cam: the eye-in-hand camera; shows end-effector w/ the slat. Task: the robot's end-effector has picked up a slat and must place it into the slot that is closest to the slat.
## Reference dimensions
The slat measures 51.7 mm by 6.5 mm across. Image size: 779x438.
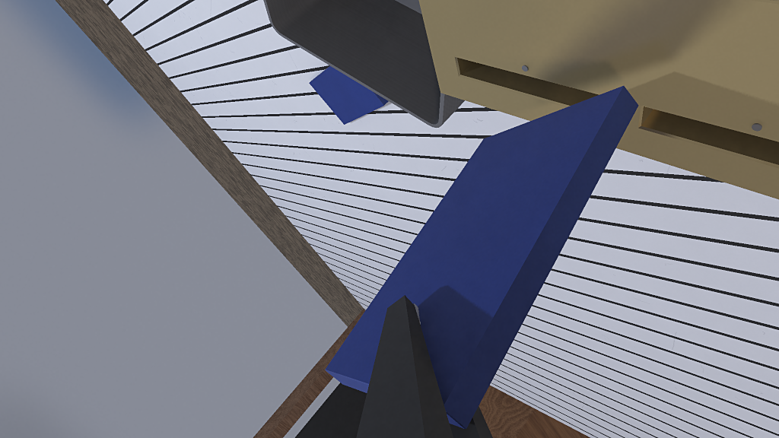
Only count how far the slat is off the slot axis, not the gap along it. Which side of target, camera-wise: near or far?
Near.
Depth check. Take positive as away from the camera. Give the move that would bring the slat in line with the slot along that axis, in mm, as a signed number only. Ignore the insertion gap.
+8
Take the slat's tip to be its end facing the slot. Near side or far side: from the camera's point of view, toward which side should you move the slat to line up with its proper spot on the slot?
Far side
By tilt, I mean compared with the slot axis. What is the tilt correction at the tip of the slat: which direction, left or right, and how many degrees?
Right, 6°
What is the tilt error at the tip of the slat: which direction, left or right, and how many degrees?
Left, 6°
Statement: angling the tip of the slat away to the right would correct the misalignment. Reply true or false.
true
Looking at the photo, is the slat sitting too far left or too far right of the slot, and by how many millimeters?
Too far right, 12 mm
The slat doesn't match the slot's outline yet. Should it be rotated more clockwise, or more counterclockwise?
It should be rotated more clockwise.
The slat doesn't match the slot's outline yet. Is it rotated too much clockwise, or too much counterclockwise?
It's rotated too much counterclockwise.
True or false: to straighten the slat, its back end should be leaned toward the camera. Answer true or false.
false
